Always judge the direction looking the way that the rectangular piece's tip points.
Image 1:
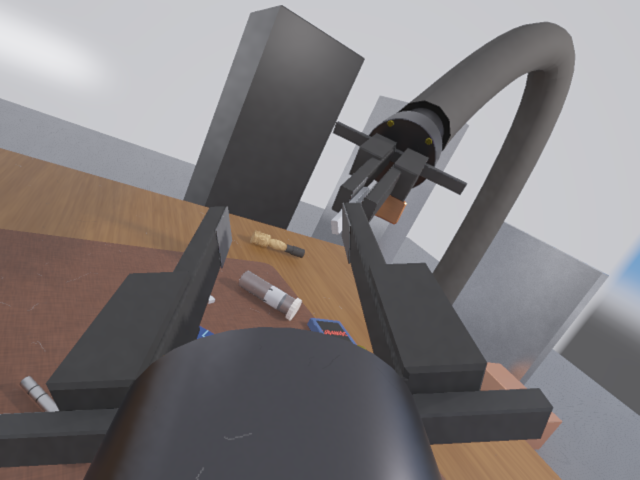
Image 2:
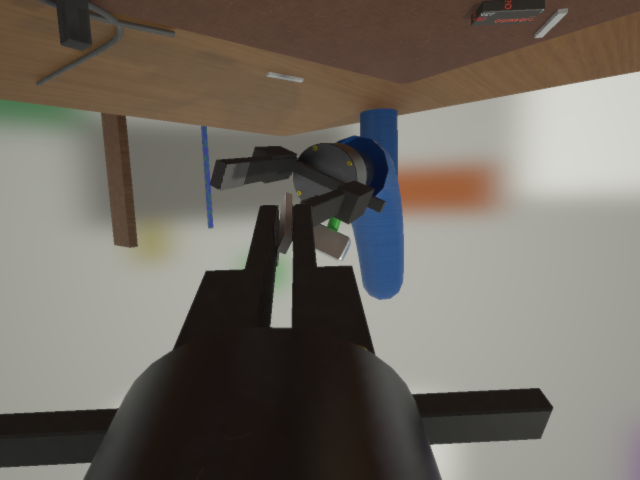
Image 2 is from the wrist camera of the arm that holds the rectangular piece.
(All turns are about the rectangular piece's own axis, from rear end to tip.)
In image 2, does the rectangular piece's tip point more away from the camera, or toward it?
away
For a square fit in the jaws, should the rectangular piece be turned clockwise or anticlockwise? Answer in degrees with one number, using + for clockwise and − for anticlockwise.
-26.0
